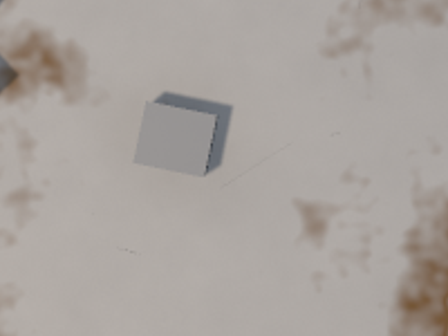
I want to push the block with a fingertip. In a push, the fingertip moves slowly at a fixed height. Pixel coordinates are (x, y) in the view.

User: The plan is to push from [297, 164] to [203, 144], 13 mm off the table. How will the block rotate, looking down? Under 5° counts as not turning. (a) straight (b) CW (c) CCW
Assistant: a
